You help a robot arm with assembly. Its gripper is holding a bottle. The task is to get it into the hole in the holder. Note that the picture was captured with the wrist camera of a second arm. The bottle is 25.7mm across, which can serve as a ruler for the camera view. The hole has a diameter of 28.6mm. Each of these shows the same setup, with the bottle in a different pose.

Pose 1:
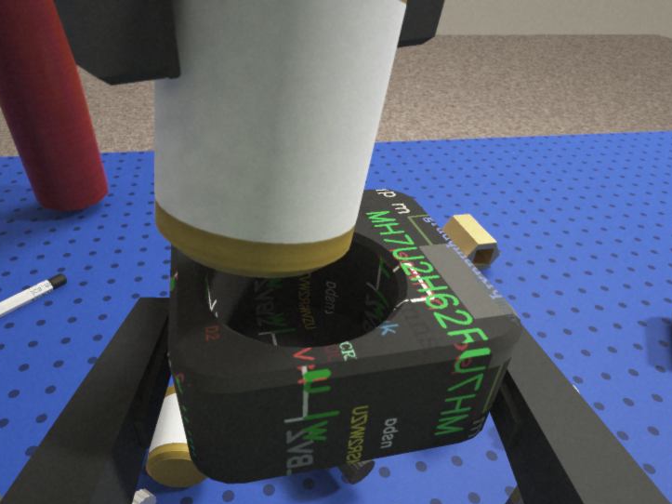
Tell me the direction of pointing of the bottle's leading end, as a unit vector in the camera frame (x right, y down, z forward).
[-0.16, 0.86, 0.49]

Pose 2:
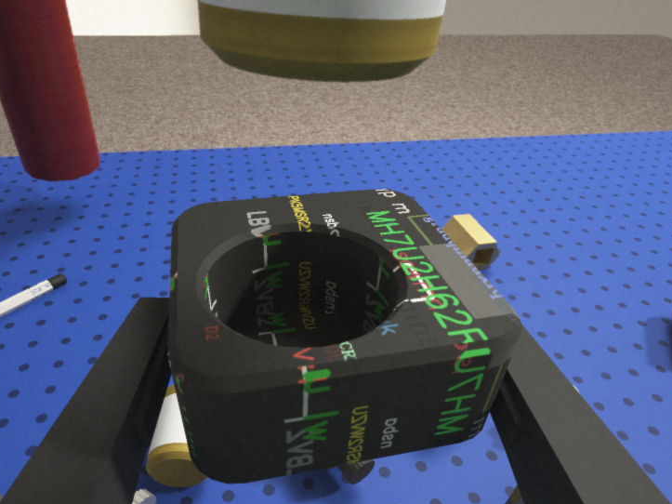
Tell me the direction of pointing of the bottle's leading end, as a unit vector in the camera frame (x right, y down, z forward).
[-0.05, 0.81, 0.58]

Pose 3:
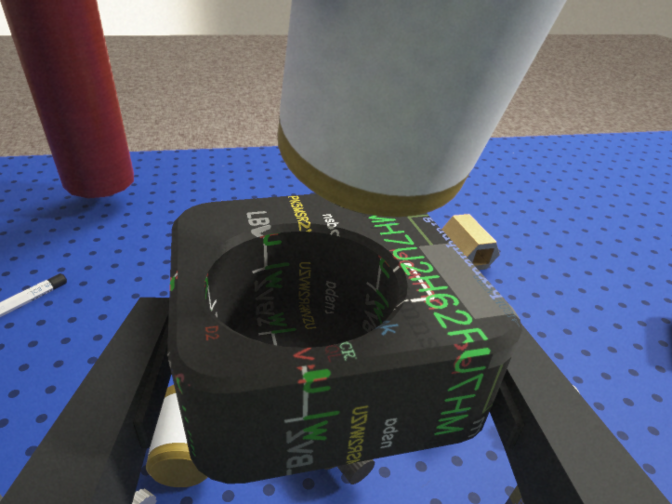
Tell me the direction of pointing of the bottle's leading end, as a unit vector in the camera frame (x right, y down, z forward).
[-0.14, 0.58, 0.80]

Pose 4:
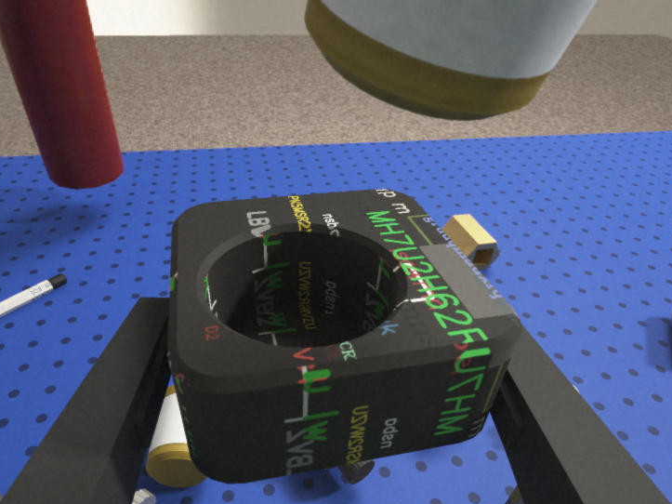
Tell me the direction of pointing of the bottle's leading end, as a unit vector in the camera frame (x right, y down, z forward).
[-0.21, 0.62, 0.76]

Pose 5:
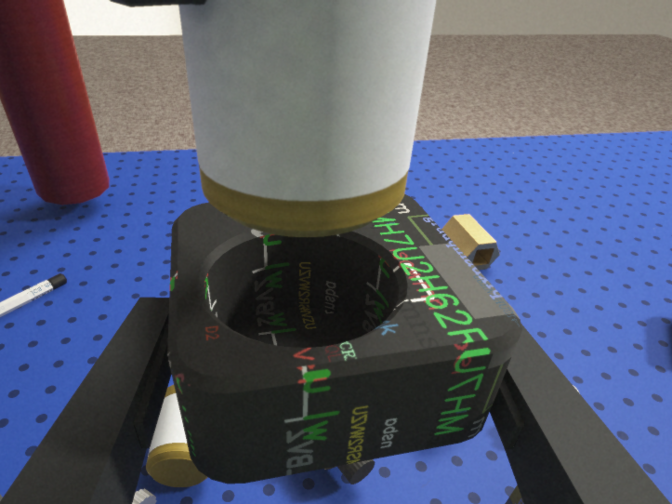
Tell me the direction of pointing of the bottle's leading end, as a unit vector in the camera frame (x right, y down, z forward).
[-0.02, 0.80, 0.59]
